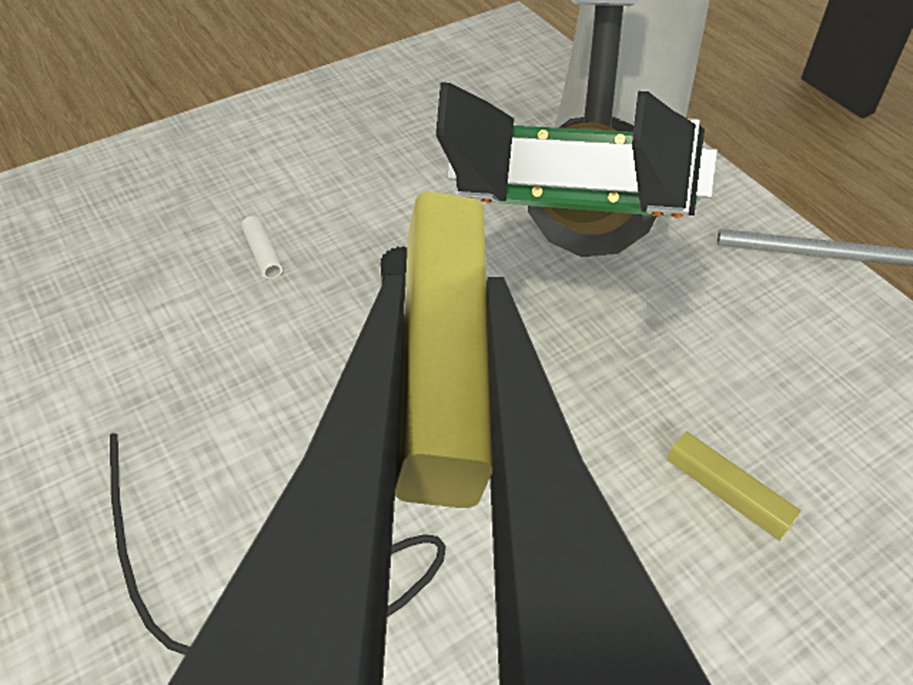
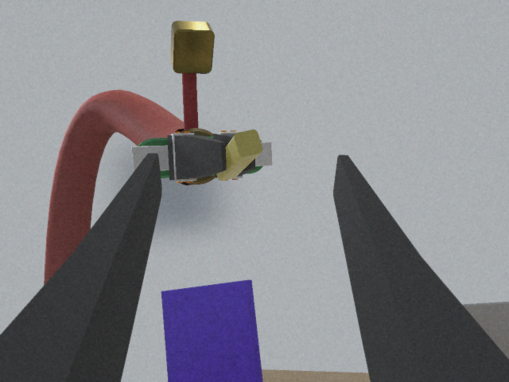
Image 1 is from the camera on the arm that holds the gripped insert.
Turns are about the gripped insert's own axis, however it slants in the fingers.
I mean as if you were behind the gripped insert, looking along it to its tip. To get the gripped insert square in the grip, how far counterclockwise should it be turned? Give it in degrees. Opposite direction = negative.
11
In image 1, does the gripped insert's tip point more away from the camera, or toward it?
away
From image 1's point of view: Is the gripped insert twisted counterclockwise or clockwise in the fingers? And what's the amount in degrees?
11° clockwise
